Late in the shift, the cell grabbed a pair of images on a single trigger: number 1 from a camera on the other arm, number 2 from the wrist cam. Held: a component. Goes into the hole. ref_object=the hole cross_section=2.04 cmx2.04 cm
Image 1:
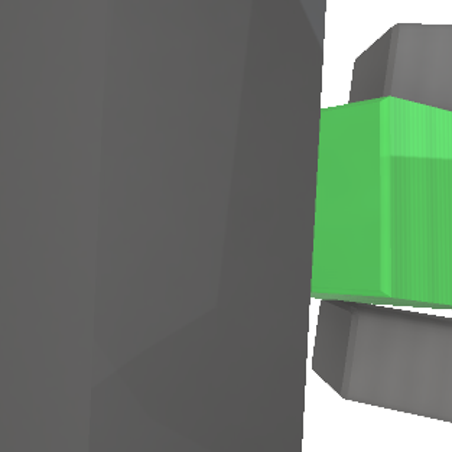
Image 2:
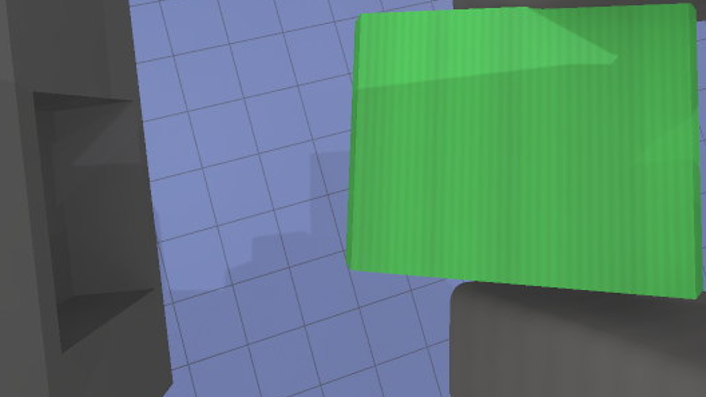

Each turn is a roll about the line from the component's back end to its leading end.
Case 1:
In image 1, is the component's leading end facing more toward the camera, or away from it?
Toward

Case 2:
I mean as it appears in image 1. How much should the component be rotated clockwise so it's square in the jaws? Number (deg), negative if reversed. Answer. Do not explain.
8

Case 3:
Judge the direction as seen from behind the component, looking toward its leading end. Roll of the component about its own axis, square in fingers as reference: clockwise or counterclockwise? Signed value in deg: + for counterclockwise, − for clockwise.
-8
